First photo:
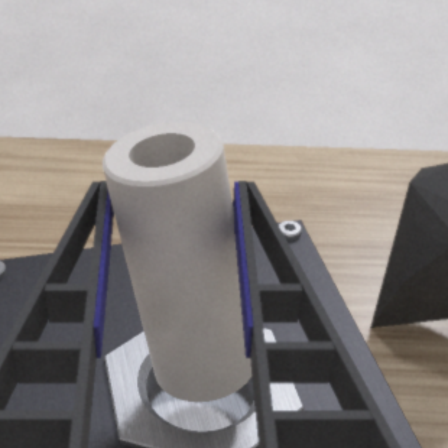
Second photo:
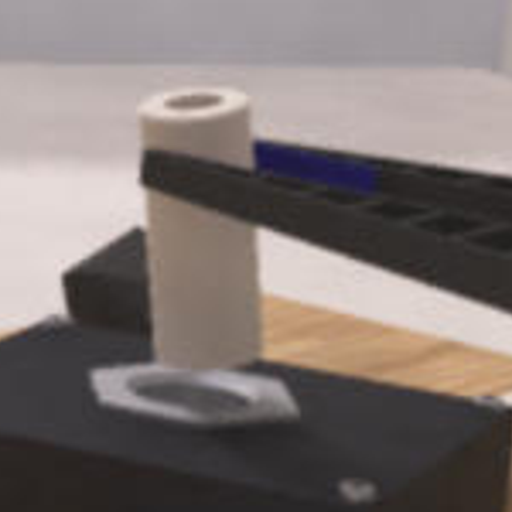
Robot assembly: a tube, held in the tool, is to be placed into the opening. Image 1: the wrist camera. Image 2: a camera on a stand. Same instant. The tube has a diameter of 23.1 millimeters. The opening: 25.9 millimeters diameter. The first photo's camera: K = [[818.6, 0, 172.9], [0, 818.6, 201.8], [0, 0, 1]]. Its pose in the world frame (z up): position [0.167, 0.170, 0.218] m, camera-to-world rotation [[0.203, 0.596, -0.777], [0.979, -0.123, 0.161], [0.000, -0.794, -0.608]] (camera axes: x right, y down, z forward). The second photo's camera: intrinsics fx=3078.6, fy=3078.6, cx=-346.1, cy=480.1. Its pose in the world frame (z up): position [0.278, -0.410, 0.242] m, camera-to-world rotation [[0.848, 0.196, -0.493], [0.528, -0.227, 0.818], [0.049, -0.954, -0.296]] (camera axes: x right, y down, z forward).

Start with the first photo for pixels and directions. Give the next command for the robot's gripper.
Swing the tube's rear end 9.8° right and 3.9° to the near side, pivoting on its tip. Shift the tube 2.6 mm to the far side. Then push it straight in.
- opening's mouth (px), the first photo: (201, 380)
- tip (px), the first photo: (205, 363)
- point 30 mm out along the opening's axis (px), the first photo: (203, 286)
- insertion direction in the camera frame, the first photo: [0.00, 0.79, 0.61]
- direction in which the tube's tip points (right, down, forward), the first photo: [0.17, 0.83, 0.54]
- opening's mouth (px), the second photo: (193, 390)
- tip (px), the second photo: (209, 352)
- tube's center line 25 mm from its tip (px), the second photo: (202, 242)
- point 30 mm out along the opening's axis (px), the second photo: (207, 254)
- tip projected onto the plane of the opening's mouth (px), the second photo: (205, 392)
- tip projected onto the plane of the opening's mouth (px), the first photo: (204, 388)
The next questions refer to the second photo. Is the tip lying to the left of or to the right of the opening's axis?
right
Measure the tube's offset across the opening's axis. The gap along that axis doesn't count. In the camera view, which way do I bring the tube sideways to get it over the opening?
To the left
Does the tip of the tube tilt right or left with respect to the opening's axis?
right
